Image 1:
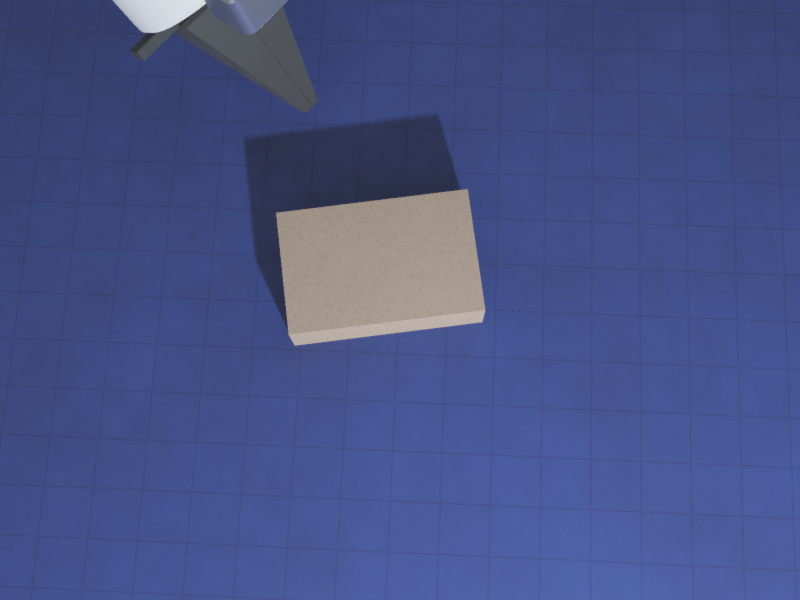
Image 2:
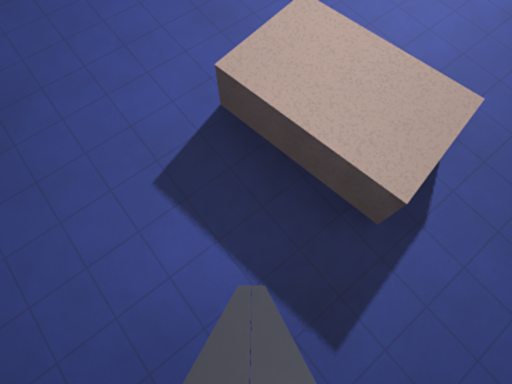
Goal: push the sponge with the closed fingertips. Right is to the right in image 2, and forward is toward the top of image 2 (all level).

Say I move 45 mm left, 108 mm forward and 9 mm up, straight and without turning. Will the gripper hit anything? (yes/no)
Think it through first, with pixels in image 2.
Path of the gripper's tip: (251, 292) to (159, 55)
Height above the table: 18 mm to 27 mm
Nothing is in the way.
Answer: no
